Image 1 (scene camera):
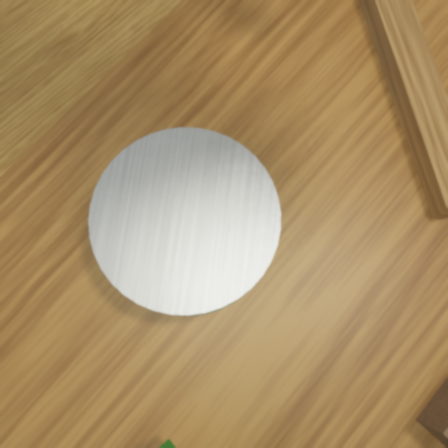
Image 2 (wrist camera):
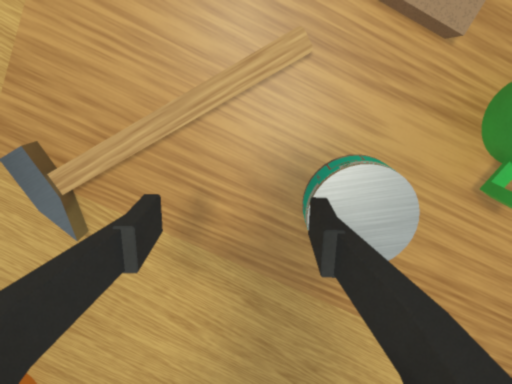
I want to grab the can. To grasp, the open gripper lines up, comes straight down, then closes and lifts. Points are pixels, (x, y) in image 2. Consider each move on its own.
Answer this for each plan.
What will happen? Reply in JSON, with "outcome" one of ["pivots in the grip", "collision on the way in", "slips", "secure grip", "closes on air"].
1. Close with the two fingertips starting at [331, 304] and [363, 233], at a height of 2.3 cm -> {"outcome": "collision on the way in"}
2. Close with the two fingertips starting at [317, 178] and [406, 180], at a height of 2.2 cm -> {"outcome": "collision on the way in"}
